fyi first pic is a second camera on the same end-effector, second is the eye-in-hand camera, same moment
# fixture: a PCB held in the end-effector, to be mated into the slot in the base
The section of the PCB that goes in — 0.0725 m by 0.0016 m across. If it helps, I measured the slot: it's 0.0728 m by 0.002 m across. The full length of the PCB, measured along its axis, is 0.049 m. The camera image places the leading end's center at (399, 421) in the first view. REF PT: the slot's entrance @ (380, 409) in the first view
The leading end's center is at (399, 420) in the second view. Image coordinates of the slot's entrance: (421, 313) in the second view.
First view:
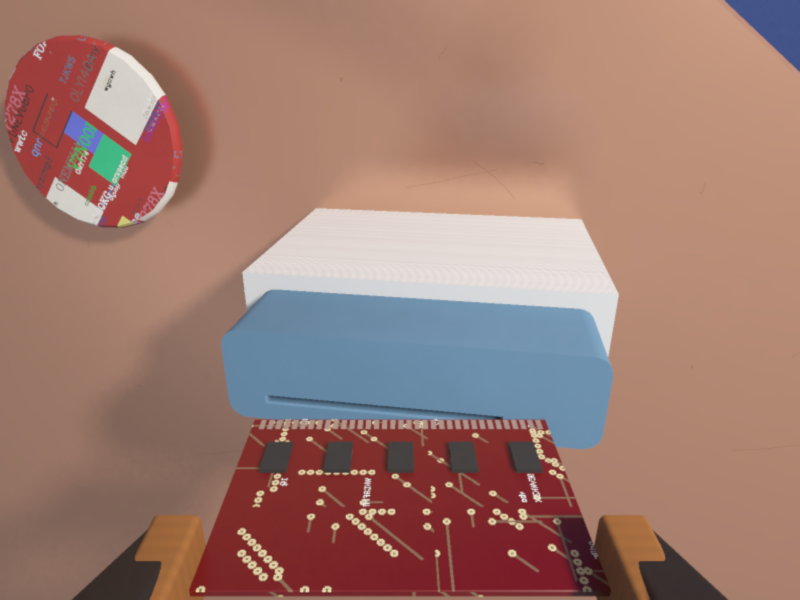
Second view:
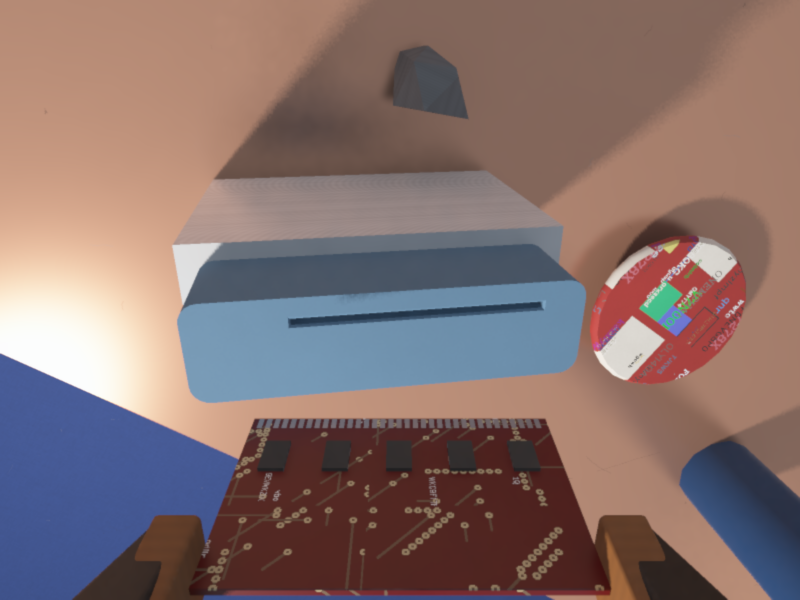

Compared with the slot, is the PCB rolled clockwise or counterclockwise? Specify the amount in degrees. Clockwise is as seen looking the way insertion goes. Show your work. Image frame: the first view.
Across its leading end, its midline runs from (261, 421) to (538, 421)
Matched to the slot, that would run from (261, 421) to (538, 421)
So it's rolled about 0°
Final answer: 0°
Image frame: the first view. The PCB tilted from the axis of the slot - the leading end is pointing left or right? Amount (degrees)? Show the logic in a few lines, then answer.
Leading end at (399, 421)
30 mm back along its center line: (399, 511)
If it were straight, that would be at (376, 509)
The difference has a component of 22.8 px right
At about 4.96 px/mm, that's 22.8 / 4.96 = 4.6 mm
Its back end leans asin(4.6 / 30) = 9° that way, so its leading end points left
Final answer: 9° left
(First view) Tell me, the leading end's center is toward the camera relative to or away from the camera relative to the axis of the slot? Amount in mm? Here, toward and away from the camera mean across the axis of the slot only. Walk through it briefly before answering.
The first view: leading end at (399, 421), slot at (380, 409)
The second view: leading end at (399, 420), slot at (421, 313)
Let g be the gap along the axis, d the offset away from the first view's camera, and s the offset to the right in the first view
s ≈ 6.1 mm
In the first view it looks 1.3 mm out along the axis: 0.59 g + 0.81 d - 0.02 s = 1.3
In the second view it looks 22.4 mm out along the axis: 0.48 g - 0.71 d - 0.52 s = 22.4
Solving: g = 26.9 mm, d = -17.8 mm
Final answer: 17.8 mm toward
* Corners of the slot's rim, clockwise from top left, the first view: (270, 397), (497, 417), (496, 423), (271, 402)
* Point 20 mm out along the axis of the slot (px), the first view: (366, 451)
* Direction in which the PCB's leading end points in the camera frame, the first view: [0.00, -0.41, 0.91]
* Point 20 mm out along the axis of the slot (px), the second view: (436, 348)
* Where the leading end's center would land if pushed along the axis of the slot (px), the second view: (385, 365)
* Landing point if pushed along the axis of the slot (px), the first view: (414, 367)
